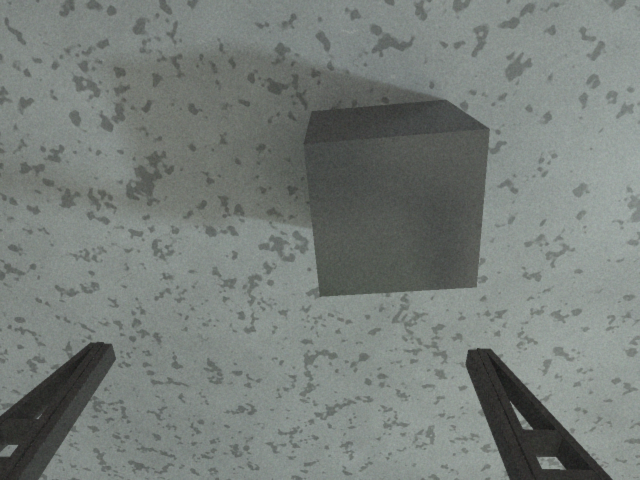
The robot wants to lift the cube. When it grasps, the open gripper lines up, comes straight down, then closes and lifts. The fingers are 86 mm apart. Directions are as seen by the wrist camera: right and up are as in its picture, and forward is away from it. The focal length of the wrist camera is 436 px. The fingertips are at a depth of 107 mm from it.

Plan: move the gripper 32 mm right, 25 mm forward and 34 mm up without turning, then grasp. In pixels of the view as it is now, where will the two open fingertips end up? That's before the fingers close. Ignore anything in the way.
(257, 217) and (542, 219)

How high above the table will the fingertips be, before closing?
10 mm

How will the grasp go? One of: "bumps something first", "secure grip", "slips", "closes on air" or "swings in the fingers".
secure grip

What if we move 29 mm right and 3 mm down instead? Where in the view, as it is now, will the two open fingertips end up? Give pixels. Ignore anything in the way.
(231, 363) and (585, 369)

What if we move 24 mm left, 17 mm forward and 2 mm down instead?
(59, 341) and (362, 346)

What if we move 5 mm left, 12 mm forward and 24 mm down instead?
(115, 427) and (431, 433)

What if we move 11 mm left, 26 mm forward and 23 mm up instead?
(120, 253) and (400, 256)
